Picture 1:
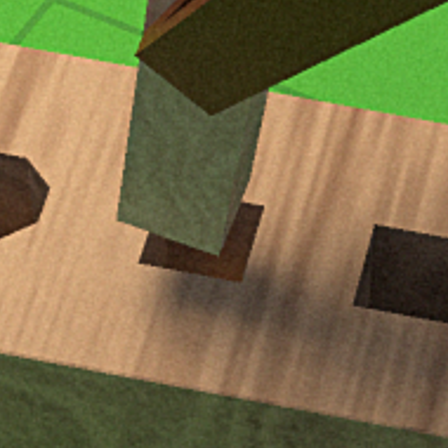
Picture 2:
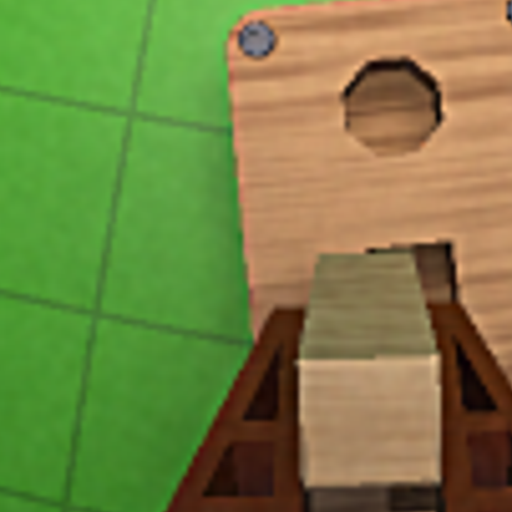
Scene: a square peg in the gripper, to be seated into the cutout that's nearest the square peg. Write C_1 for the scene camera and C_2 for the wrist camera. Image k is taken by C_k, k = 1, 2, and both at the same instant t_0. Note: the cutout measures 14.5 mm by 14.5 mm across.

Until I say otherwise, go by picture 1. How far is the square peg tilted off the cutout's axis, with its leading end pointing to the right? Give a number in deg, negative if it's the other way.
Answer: -8
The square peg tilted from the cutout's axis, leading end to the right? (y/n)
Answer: No
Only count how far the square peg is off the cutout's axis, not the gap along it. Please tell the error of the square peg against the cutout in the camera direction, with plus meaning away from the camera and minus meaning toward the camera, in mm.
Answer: -7.2 mm
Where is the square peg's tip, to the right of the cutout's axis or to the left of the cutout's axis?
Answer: Left
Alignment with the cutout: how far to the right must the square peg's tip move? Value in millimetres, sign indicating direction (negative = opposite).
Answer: 2.4
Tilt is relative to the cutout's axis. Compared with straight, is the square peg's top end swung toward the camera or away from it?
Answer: The top end is swung toward the camera.
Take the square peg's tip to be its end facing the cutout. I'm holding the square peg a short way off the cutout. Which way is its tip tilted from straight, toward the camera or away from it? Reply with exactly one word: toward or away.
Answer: away
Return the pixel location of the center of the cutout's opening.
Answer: (202, 234)
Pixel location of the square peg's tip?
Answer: (183, 203)
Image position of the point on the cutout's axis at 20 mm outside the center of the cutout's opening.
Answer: (199, 128)
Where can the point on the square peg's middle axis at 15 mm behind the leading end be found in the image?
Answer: (197, 124)
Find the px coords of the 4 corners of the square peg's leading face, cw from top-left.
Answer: (152, 154), (242, 185), (214, 253), (122, 221)
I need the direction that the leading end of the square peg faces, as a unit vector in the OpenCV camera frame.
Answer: [-0.20, 0.46, 0.86]
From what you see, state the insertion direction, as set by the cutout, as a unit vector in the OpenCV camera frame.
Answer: [-0.05, 0.50, 0.86]
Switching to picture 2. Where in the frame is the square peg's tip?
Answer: (366, 296)
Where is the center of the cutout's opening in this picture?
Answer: (412, 288)
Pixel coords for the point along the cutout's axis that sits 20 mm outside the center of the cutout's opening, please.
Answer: (418, 297)
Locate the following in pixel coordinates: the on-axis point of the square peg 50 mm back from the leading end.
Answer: (369, 393)
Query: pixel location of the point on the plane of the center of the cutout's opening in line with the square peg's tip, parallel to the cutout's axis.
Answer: (365, 290)
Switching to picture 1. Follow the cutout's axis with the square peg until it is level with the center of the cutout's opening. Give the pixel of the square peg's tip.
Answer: (185, 274)
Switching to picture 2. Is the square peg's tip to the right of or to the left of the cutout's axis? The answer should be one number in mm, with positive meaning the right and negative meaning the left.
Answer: -7.6
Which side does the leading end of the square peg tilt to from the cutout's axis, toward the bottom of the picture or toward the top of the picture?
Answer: Up
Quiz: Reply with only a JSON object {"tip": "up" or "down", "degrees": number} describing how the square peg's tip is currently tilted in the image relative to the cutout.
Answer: {"tip": "up", "degrees": 8}
